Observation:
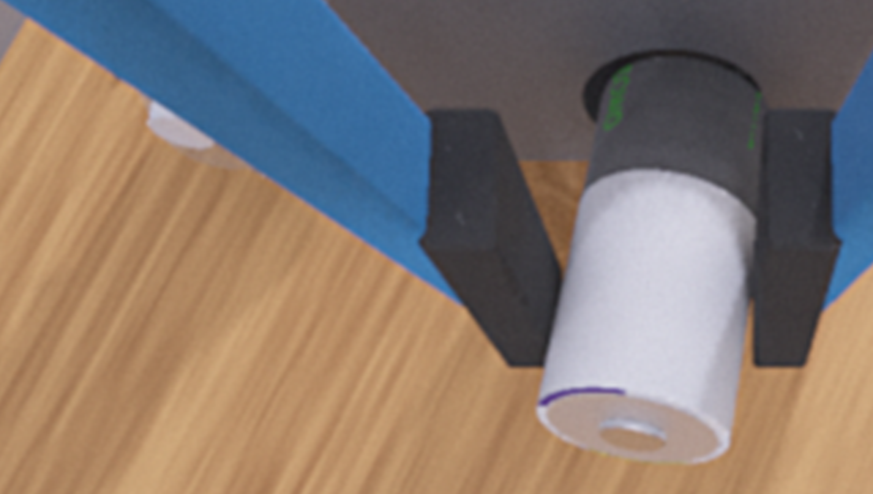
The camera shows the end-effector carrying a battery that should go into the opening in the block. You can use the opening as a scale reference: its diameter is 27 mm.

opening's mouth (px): (673, 103)
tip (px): (689, 119)
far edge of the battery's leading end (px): (686, 172)
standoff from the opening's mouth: 2.5 mm
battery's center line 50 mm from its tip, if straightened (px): (687, 449)
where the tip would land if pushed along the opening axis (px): (689, 103)
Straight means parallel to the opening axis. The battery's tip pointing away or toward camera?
away
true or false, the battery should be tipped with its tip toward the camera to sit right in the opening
true
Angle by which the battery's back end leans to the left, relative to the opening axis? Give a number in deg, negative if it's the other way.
8
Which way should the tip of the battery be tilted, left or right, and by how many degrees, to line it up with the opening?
Left, 8 degrees
